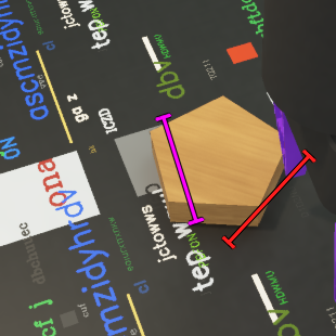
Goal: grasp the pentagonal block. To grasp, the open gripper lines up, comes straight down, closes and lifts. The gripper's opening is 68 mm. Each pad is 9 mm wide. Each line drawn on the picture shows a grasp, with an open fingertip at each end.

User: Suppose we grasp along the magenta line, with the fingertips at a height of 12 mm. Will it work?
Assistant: Yes
